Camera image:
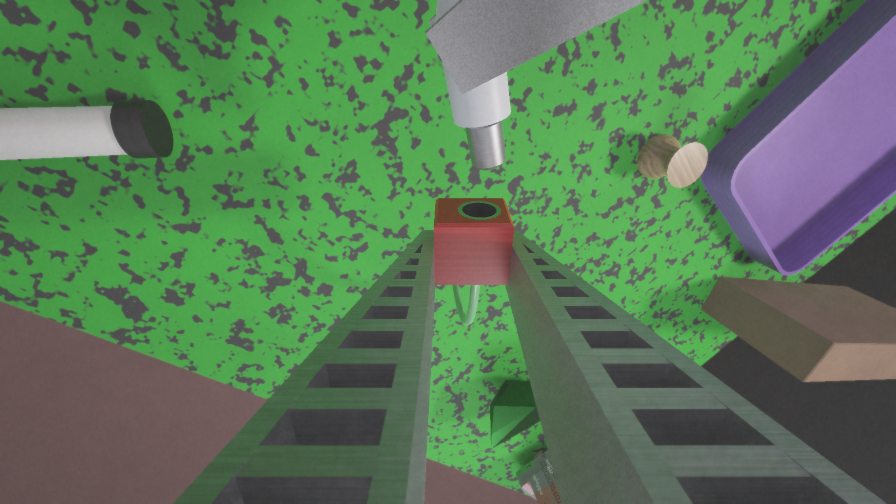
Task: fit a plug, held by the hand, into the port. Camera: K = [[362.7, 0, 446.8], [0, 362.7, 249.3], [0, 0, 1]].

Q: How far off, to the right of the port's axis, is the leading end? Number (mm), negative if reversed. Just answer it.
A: 2.1

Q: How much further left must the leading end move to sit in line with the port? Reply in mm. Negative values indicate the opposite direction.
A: 2.1

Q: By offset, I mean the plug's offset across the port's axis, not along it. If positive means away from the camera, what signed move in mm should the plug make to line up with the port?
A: -4.6 mm

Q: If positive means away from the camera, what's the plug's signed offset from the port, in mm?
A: +4.6 mm

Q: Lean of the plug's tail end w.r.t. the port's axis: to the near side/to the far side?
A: Near side

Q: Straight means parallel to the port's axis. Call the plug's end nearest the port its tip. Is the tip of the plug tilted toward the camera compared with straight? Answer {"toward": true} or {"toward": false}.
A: {"toward": false}

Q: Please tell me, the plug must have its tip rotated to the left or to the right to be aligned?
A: To the left.

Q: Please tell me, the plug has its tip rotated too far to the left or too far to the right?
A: Too far to the right.

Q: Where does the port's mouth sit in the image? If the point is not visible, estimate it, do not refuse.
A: [479, 209]

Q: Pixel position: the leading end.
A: [489, 164]

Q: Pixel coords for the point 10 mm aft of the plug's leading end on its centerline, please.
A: [484, 130]

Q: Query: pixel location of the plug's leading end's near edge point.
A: [489, 170]

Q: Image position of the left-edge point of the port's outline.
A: [462, 209]

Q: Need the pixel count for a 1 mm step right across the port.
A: 3.4

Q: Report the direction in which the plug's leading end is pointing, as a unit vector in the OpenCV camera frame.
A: [0.21, 0.77, 0.60]

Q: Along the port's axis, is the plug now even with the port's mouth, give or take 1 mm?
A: No

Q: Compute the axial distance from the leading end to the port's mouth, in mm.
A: 12.2

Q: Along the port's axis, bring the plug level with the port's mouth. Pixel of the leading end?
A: [486, 203]

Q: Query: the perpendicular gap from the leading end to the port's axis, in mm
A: 5.0
